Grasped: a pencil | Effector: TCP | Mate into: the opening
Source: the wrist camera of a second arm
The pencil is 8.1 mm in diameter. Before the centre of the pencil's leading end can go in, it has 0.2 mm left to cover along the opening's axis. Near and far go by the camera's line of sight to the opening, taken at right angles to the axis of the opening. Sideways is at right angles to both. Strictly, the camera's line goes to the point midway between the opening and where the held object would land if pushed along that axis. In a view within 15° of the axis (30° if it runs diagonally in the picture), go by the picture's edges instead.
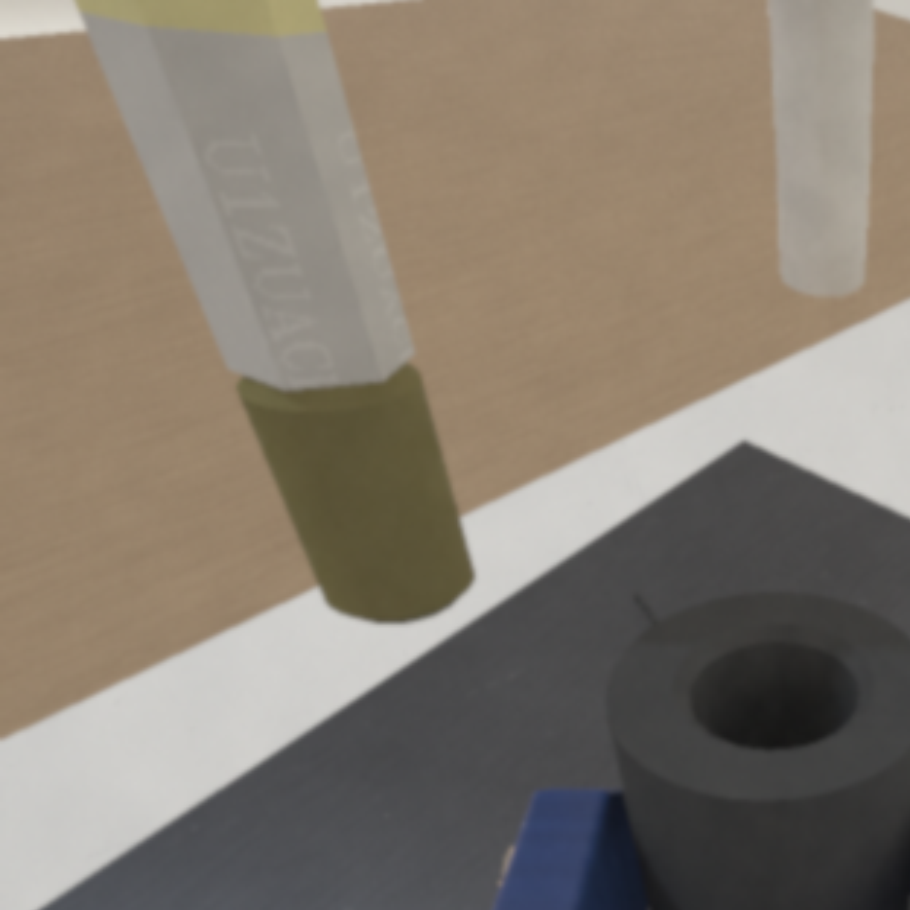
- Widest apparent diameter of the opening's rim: 172 px
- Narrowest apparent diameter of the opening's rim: 107 px

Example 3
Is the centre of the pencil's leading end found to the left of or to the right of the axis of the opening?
Left

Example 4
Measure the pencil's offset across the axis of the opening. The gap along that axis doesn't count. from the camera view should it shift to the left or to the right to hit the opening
to the right
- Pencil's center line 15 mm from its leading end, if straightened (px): (312, 346)
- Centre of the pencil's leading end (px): (406, 595)

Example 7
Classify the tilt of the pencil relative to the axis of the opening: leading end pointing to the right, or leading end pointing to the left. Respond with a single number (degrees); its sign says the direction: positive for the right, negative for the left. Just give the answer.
-1
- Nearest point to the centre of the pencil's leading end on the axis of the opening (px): (775, 678)
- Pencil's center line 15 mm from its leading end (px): (320, 346)
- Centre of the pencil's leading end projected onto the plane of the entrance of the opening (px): (407, 598)

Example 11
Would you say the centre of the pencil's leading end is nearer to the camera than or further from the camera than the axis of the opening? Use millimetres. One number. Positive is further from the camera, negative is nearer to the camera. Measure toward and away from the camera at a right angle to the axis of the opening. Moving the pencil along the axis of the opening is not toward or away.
15

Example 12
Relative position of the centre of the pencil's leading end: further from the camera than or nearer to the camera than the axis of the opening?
Further
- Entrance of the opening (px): (775, 681)
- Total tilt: 1°
